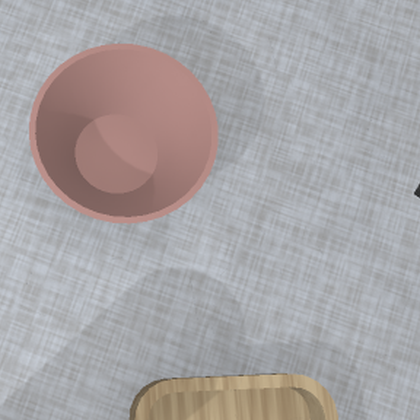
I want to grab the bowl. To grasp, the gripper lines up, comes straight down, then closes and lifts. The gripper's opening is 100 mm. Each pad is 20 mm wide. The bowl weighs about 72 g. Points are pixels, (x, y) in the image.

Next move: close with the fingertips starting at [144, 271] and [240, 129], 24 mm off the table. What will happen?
It slips out as the fingers close.
